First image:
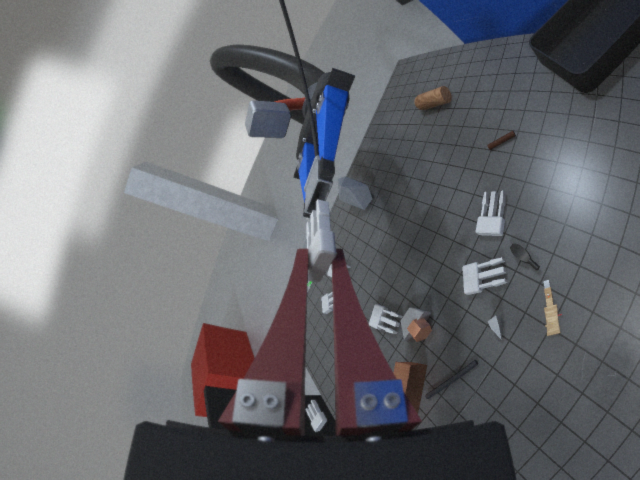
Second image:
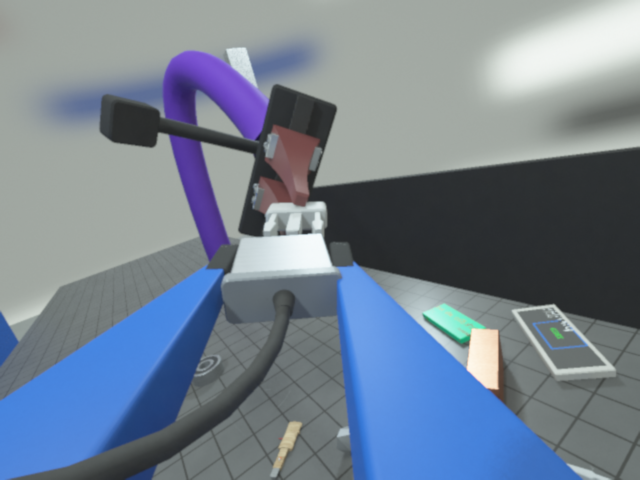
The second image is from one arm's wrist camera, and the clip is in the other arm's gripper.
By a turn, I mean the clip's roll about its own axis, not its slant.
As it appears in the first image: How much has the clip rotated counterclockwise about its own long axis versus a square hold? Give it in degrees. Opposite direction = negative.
-19

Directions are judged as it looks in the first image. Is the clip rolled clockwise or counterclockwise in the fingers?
clockwise

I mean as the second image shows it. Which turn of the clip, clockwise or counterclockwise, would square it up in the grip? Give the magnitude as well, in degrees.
19° clockwise
